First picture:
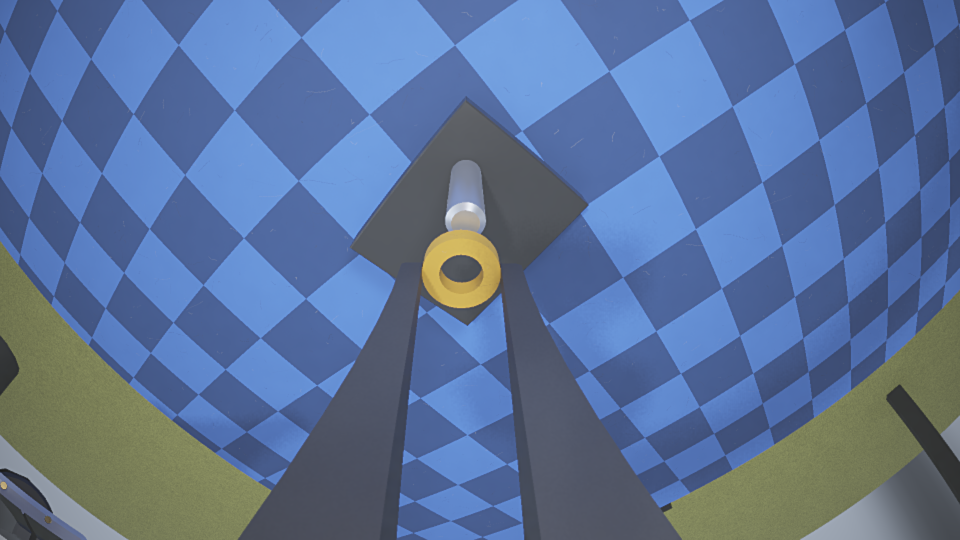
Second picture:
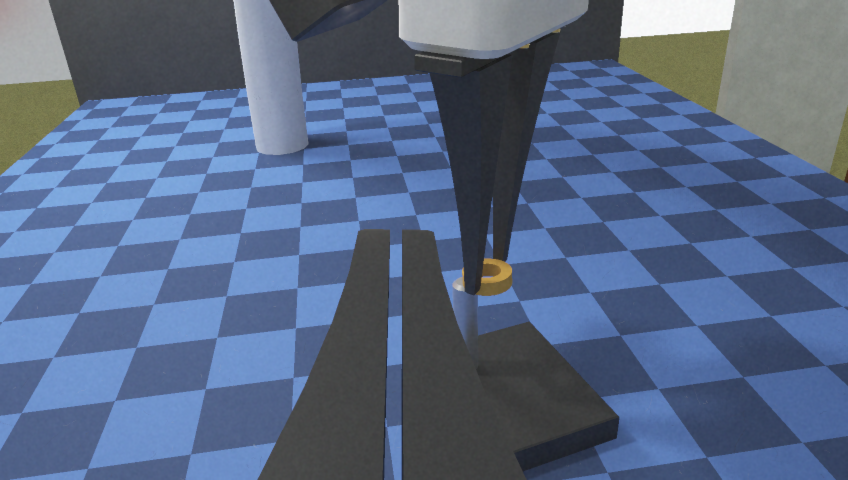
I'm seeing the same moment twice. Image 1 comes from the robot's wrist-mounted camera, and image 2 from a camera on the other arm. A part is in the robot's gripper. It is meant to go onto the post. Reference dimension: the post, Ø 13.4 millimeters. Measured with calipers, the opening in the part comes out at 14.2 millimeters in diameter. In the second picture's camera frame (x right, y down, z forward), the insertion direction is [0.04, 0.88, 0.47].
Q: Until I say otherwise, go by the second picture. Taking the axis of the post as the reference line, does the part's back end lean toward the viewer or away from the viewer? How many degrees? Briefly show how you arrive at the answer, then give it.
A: If it were straight, the part would be seen about 58° from end-on
It's seen about 59° from end-on
Its back end leans 59 - 58 = 1° away from the viewer, so its leading end points toward the viewer
Answer: Away, 1°
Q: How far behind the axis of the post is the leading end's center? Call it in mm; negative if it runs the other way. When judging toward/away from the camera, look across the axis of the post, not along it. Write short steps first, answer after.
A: The second picture: leading end at (487, 283), post at (465, 281)
The first picture: leading end at (461, 264), post at (465, 223)
Let g be the gap along the axis, d the offset away from the second picture's camera, and s the offset to the right in the second picture
s ≈ 11.5 mm
In the second picture it looks -1.1 mm out along the axis: 0.85 g + 0.53 d - 0.01 s = -1.1
In the first picture it looks -1.3 mm across the axis (right is positive): 0.9 d + 0.44 s = -1.3
Solving: g = 3.2 mm, d = -7.1 mm
Answer: -7.1
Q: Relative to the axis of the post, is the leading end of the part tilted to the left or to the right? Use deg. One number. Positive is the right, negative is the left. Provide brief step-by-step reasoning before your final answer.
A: Leading end at (487, 283)
10 mm back along its center line: (486, 266)
If it were straight, that would be at (487, 266)
The difference has a component of 0.6 px to the left
At about 2.0 px/mm, that's 0.6 / 2.0 = 0.3 mm
Its back end leans asin(0.3 / 10) = 2° that way, so its leading end points to the right
Answer: 2
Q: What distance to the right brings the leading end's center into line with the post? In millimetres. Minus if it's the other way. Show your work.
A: Leading end at (487, 283), post at (465, 281)
Gap along the axis ≈ 3.2 mm
Pushed straight on, it lands at (487, 288)
Its miss has a component of 22.2 px to the right
Scale that way ≈ 1.94 px/mm
Offset = 22.2 / 1.94 = 11.4 mm
Answer: -11.4
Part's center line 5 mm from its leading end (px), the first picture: (461, 271)
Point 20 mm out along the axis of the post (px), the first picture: (465, 251)
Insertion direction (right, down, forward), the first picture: [-0.03, -0.50, 0.87]
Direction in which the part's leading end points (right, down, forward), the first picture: [-0.03, -0.46, 0.89]
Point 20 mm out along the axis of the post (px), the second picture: (464, 247)
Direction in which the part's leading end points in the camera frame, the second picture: [0.07, 0.89, 0.45]
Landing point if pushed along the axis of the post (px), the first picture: (461, 259)
